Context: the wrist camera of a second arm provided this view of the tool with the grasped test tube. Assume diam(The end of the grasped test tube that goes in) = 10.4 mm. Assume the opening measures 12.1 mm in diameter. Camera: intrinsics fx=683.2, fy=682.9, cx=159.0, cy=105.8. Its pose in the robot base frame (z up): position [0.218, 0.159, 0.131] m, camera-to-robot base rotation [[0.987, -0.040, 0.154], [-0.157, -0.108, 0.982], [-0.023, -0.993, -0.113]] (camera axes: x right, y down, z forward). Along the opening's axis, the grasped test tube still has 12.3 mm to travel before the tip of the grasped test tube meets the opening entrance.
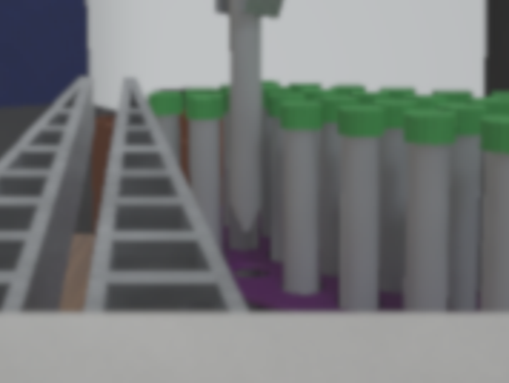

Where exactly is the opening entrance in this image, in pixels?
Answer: (251, 269)
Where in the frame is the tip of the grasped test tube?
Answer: (245, 229)
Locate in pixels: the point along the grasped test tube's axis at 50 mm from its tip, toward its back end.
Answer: (245, 81)
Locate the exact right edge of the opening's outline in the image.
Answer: (269, 270)
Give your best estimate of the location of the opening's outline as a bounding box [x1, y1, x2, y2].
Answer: [233, 263, 269, 276]
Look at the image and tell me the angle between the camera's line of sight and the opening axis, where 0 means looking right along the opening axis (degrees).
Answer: 70°
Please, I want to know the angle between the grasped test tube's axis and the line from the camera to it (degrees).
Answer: 73°
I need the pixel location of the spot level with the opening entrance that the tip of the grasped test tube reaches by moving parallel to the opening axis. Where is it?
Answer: (246, 265)
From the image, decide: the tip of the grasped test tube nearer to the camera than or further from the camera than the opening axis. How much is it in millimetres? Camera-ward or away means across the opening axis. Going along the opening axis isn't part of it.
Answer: Can't tell exactly from this view: somewhere between 1.0 mm nearer and 11.0 mm further. A closer look or another angle would help.
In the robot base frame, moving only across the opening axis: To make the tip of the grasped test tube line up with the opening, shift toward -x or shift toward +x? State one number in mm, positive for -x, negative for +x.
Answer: -0.4
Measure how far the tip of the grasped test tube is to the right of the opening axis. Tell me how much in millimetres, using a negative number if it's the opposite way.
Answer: -1.7
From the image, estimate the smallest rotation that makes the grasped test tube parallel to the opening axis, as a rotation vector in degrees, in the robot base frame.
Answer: [-1, 0, 0]
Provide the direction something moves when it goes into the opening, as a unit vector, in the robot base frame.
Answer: [0.00, 0.00, -1.00]
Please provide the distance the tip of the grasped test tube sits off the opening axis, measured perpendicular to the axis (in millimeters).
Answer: 4.5 mm
